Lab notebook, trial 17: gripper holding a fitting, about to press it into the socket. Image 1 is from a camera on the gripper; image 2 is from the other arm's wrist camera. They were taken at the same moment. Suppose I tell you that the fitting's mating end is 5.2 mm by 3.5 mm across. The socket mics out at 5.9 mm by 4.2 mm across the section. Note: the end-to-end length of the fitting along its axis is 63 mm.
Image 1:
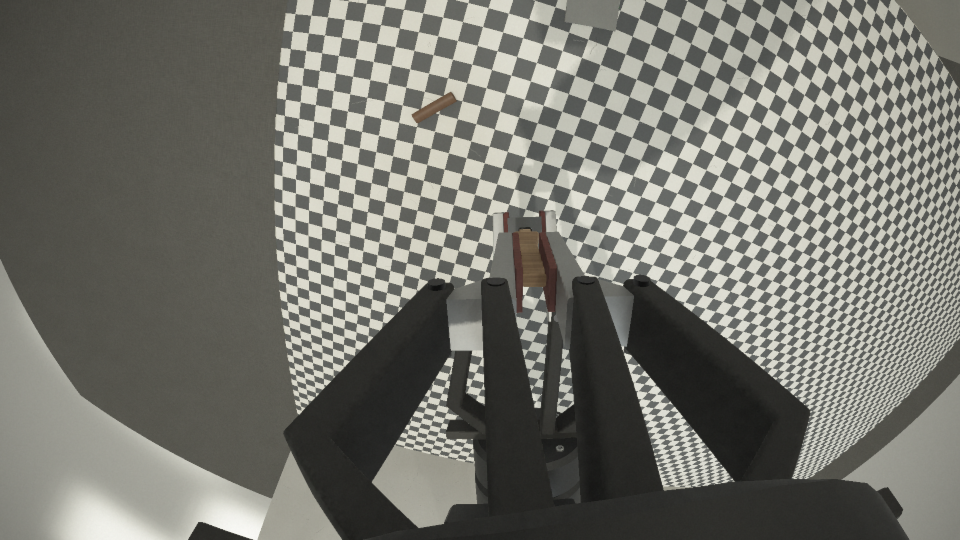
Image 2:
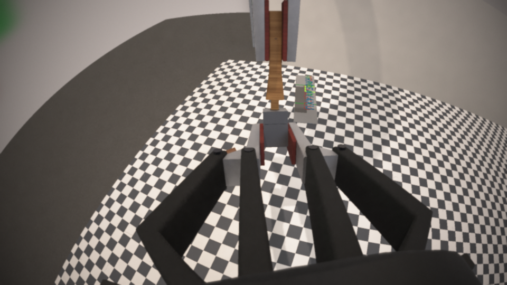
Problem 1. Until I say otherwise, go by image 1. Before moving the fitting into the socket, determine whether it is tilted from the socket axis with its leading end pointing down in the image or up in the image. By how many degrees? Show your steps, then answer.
Leading end at (525, 232)
50 mm back along its center line: (531, 267)
If it were straight, that would be at (525, 237)
The difference has a component of 30.3 px down in the image
At about 2.93 px/mm, that's 30.3 / 2.93 = 10.3 mm
Its rear end leans asin(10.3 / 50) = 12° that way, so its leading end points up in the image
=> 12° up

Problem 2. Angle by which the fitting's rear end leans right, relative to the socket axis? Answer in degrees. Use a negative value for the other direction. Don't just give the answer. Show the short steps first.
Leading end at (525, 232)
50 mm back along its center line: (531, 267)
If it were straight, that would be at (525, 237)
The difference has a component of 6.3 px right
At about 2.93 px/mm, that's 6.3 / 2.93 = 2.2 mm
Its rear end leans asin(2.2 / 50) = 3° that way, so its leading end points left
=> 3
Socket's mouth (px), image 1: (525, 232)
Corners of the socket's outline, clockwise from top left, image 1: (518, 228), (531, 227), (531, 236), (518, 237)
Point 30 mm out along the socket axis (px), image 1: (525, 234)
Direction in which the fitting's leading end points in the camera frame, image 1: [0.06, -0.33, 0.94]
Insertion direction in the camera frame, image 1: [0.11, -0.12, 0.99]
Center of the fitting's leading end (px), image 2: (274, 108)
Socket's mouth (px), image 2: (274, 109)
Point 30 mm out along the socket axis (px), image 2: (273, 64)
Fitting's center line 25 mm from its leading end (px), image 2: (275, 71)
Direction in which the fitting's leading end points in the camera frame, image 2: [0.02, 0.86, 0.50]
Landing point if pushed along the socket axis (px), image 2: (274, 109)
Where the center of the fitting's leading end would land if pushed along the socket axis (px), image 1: (525, 232)
